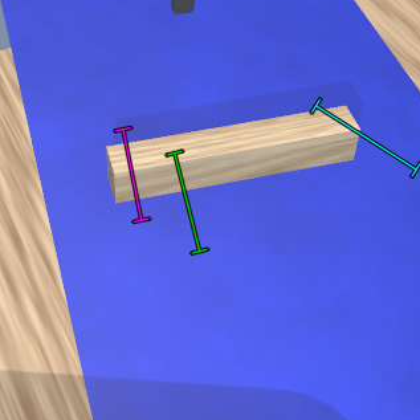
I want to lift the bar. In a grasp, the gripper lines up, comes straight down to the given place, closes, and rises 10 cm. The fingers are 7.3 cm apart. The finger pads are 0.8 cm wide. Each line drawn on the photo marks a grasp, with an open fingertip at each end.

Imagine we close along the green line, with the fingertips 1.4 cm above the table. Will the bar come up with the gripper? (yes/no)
no
